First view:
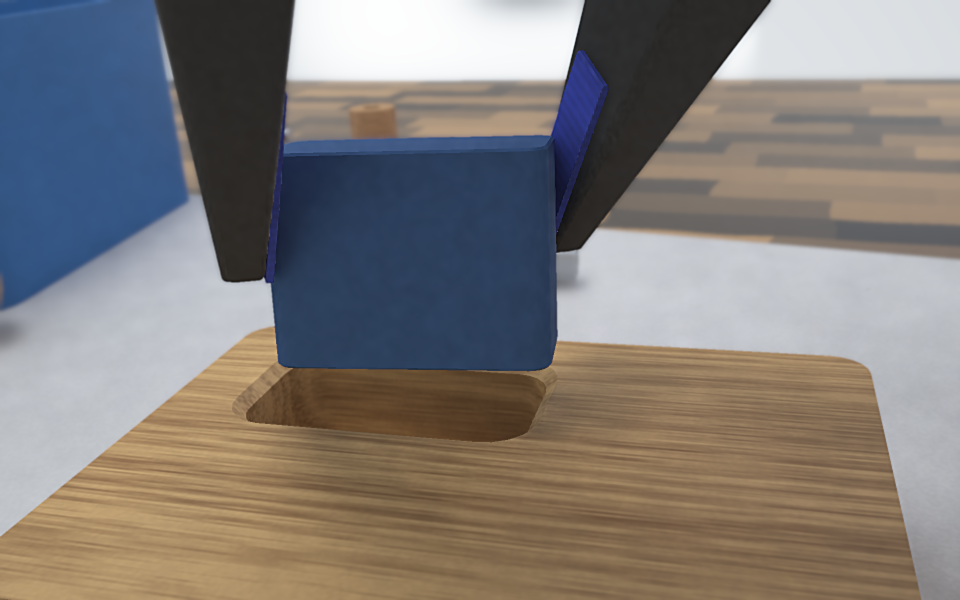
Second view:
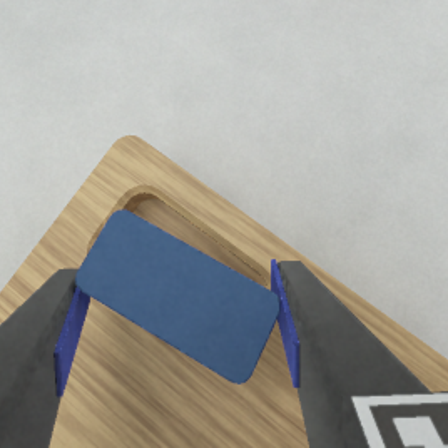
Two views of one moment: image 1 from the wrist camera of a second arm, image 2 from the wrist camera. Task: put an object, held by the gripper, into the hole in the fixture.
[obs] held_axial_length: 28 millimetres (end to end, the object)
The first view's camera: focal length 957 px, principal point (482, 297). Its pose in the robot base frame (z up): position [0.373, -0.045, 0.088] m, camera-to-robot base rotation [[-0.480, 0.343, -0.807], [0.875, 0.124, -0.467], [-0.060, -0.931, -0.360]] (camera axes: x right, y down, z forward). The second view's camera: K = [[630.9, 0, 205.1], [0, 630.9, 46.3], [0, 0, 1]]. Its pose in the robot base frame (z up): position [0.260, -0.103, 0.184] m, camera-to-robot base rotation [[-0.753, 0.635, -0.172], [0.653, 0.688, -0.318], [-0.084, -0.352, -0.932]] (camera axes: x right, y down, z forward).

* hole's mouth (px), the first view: (396, 389)
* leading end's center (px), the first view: (421, 350)
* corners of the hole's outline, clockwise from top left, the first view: (230, 414), (298, 350), (552, 366), (518, 438)
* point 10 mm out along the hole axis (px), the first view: (389, 325)
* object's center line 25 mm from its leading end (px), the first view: (411, 164)
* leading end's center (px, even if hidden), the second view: (185, 302)
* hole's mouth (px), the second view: (179, 271)
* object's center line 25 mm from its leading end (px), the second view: (177, 292)
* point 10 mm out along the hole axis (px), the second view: (173, 270)
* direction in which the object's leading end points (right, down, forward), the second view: [0.03, 0.44, 0.90]
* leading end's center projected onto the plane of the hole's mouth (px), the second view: (189, 301)
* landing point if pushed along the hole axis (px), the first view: (426, 405)
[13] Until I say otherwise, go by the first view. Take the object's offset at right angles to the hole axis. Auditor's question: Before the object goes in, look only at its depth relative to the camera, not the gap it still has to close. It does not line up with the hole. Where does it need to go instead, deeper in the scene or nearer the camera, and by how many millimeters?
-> Deeper in the scene, 6 mm
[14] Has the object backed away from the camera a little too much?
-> No
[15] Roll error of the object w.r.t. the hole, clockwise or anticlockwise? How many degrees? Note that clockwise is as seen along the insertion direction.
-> anticlockwise, 8°
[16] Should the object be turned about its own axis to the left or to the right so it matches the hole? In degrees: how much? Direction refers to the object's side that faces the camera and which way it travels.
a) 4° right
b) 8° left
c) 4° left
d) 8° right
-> b
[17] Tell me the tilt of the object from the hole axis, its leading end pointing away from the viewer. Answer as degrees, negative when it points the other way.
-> -6
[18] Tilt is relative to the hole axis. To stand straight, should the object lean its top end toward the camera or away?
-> toward
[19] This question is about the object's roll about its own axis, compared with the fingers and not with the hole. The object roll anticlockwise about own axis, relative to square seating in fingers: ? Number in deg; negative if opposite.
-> -30
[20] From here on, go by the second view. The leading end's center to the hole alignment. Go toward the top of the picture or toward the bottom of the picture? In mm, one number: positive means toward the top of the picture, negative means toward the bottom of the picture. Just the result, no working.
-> +7
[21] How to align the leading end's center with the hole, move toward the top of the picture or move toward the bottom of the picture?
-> up
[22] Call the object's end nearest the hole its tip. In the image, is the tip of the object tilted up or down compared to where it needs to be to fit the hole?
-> down
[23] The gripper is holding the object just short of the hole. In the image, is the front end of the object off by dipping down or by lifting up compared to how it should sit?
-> down
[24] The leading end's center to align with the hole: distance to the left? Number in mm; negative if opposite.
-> +3
